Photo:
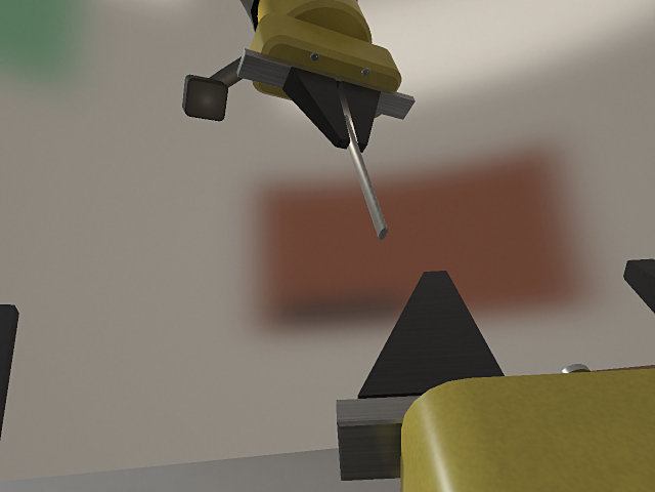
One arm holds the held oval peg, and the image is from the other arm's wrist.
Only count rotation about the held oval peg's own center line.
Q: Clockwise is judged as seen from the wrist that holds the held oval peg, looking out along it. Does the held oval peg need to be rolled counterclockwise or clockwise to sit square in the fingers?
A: counterclockwise

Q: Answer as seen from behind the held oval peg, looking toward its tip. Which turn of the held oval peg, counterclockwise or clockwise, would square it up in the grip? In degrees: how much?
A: counterclockwise, 13°

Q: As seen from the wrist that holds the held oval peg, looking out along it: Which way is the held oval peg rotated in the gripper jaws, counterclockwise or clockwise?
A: clockwise
